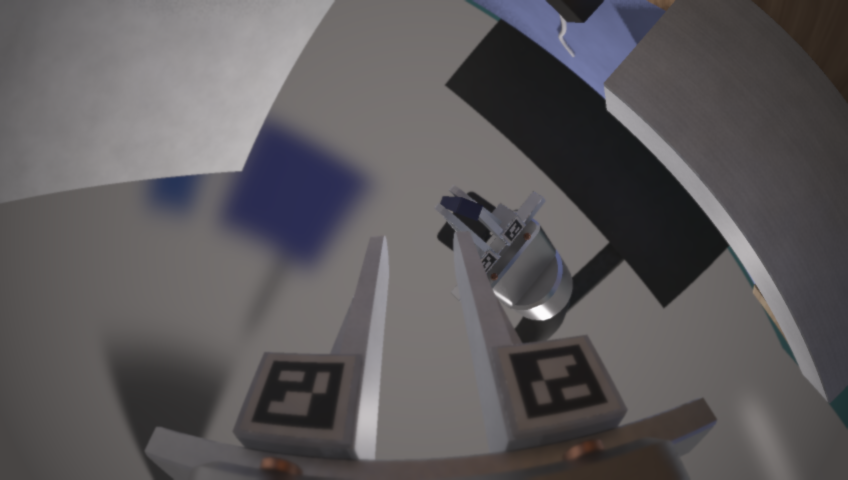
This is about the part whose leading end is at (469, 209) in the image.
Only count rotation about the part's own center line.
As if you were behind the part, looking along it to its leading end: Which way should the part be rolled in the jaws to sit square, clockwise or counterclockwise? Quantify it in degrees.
Counterclockwise, 19 degrees
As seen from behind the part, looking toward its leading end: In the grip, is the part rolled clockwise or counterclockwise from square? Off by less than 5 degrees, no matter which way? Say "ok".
Clockwise
